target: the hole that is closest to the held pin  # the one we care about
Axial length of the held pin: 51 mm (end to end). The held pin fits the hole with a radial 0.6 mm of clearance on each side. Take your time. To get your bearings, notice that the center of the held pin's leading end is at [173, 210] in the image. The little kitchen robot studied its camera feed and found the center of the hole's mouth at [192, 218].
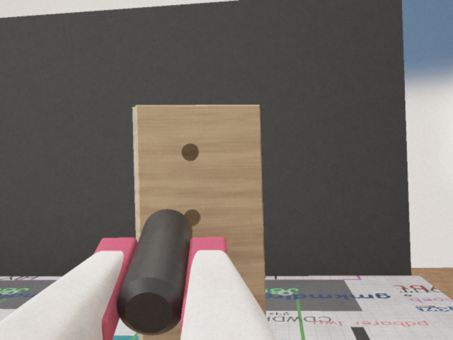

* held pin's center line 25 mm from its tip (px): [163, 249]
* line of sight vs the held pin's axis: 23°
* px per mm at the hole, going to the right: 3.3
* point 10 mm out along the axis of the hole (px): [195, 221]
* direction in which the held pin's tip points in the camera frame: [-0.02, -0.29, 0.96]

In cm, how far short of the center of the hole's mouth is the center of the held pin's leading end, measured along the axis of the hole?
Can't tell exactly from nearly end-on: probably 0 to 1.3 cm. A side view would settle it.
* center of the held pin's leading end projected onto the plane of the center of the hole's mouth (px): [172, 210]
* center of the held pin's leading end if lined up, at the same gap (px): [192, 218]

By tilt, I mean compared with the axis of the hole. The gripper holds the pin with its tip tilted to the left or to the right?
The tip is tilted to the right.

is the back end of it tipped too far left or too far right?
left

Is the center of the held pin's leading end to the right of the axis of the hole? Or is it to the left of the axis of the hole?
left

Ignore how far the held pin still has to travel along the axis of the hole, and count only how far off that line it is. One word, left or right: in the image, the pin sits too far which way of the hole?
left

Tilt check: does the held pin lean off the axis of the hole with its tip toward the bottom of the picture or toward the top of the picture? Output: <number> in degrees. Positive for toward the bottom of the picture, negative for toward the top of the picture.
-18

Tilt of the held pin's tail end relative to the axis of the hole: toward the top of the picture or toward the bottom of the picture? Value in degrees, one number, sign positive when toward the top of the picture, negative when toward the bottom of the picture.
-18
